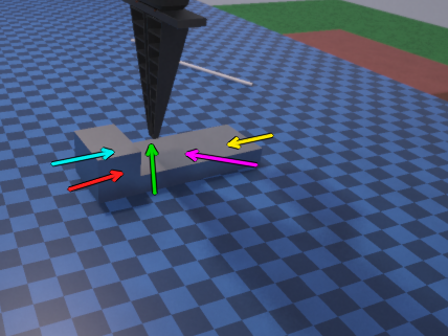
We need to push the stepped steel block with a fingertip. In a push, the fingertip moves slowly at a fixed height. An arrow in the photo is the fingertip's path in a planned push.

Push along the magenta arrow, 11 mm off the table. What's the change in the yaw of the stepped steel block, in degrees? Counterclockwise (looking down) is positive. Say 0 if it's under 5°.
24
